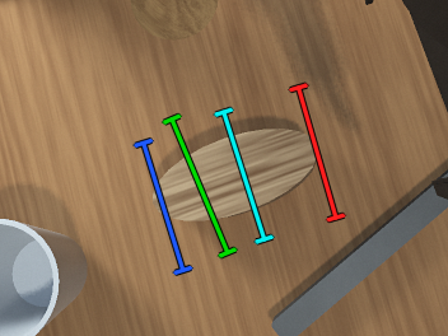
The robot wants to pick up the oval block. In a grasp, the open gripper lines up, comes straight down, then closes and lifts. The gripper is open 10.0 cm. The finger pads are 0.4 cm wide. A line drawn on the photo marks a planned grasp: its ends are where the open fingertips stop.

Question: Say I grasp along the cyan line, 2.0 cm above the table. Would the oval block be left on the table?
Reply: No
